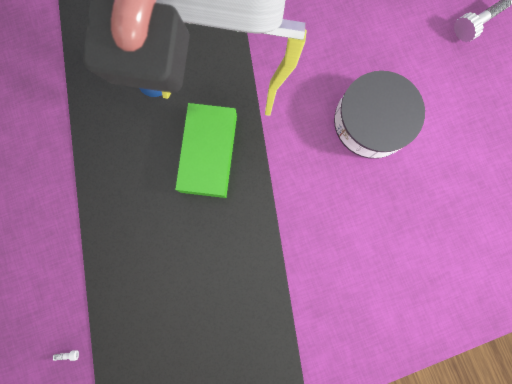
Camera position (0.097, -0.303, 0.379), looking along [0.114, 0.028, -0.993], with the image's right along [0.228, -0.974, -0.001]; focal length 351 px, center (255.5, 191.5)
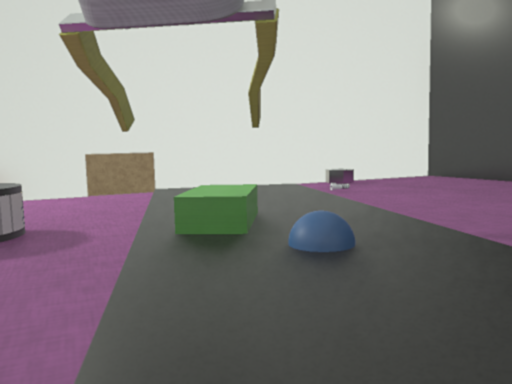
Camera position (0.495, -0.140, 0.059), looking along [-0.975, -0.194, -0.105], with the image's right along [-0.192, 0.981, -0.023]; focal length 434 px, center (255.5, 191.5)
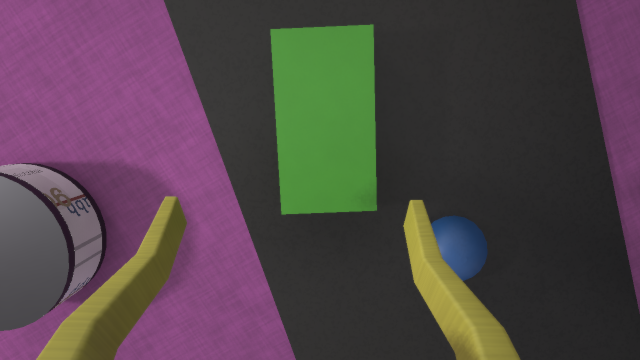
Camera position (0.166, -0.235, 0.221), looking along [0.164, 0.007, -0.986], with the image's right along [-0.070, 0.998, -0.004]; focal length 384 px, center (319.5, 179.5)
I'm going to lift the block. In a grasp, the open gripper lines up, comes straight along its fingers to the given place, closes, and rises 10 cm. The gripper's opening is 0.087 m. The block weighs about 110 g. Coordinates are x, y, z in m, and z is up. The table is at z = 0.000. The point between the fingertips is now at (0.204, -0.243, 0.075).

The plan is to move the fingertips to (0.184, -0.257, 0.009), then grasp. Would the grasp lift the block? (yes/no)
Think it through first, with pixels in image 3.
Open fingertips: (200, 144) and (358, 146)
Their height above the table: 0.009 m
Way in: a finger hits the block at (361, 190).
Answer: no

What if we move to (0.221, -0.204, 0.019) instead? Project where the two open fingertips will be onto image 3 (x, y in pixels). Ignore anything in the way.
(292, 220) and (453, 223)

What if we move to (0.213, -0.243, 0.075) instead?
(182, 232) and (404, 235)

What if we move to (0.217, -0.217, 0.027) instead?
(265, 217) and (432, 219)

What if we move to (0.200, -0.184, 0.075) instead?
(335, 212) and (559, 215)

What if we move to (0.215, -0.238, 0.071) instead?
(200, 236) and (414, 239)

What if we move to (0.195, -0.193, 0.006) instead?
(316, 171) and (470, 173)

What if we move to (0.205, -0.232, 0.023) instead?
(240, 189) and (405, 191)
